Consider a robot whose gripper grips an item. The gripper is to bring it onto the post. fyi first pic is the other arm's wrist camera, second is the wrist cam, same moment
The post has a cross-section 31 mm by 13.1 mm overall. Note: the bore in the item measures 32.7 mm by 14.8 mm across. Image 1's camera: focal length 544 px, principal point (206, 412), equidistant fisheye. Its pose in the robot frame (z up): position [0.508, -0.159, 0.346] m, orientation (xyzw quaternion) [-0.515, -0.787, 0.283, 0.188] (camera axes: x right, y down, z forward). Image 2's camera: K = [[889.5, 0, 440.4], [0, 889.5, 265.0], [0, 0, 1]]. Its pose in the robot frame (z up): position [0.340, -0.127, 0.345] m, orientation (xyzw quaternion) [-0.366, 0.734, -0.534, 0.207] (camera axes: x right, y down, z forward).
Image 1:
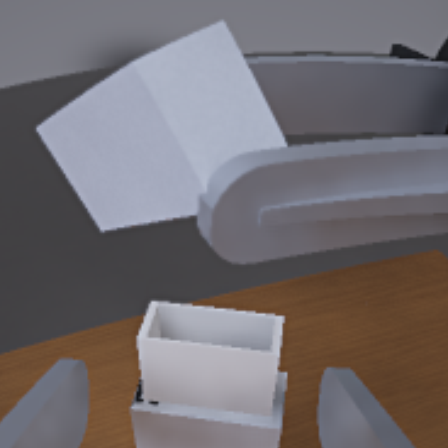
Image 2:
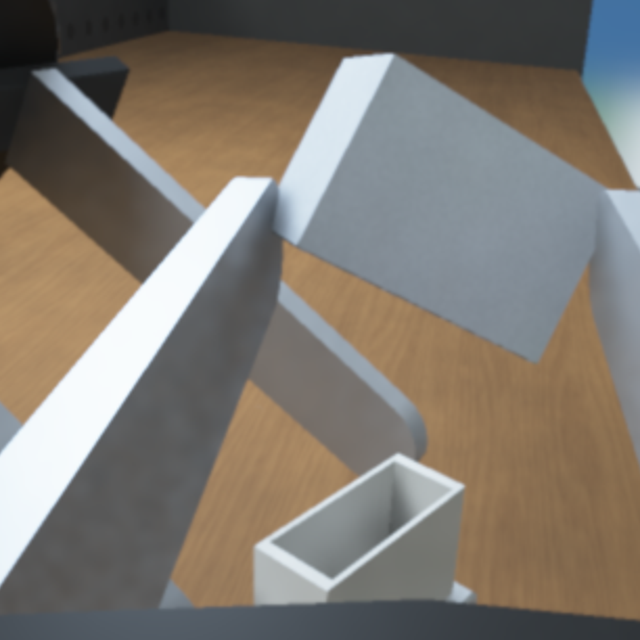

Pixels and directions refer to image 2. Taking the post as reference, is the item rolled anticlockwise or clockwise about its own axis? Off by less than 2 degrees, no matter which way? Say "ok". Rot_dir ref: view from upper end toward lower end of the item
Clockwise
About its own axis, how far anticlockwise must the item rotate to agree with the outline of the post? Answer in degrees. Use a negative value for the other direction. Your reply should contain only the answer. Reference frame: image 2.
34
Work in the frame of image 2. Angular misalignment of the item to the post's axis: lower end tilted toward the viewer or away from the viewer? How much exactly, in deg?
Toward, 20 degrees
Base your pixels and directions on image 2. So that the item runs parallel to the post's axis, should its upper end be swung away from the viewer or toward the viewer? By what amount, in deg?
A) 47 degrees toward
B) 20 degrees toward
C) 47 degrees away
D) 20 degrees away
B
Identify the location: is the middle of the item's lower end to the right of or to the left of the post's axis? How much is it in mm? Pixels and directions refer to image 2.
Right, 2 mm
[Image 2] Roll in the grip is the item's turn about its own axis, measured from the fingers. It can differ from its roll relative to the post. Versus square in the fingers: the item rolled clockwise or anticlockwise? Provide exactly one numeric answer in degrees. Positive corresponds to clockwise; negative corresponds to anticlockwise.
-26
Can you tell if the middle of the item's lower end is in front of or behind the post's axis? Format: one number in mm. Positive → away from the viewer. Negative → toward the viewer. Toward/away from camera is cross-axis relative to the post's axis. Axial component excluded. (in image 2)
4
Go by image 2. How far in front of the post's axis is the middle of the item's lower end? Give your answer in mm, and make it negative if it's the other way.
-4
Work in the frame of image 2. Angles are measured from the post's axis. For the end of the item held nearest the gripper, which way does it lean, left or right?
right
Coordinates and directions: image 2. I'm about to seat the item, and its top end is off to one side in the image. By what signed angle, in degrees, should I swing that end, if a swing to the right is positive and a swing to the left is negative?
-23°
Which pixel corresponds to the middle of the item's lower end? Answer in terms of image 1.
(187, 195)
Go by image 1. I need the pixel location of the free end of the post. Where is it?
(212, 326)
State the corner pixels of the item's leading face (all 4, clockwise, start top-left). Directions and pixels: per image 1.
(102, 232), (167, 183), (292, 156), (217, 213)
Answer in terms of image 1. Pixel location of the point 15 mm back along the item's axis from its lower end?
(147, 125)
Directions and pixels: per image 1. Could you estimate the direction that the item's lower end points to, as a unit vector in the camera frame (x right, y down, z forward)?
[0.46, 0.70, 0.54]
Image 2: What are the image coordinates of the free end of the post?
(366, 514)
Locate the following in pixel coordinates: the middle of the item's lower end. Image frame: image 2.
(397, 294)
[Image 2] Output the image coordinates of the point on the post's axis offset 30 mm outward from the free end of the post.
(379, 323)
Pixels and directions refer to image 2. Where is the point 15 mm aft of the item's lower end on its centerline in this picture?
(447, 196)
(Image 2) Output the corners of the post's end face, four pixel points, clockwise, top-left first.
(254, 546), (397, 453), (464, 486), (327, 590)
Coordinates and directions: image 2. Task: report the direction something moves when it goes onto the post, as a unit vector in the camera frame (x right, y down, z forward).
[-0.09, 0.93, 0.34]
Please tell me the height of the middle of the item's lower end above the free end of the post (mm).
32 mm
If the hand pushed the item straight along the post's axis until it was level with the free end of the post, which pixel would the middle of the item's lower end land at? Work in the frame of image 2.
(382, 496)
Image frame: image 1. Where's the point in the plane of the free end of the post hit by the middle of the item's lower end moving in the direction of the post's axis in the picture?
(190, 327)
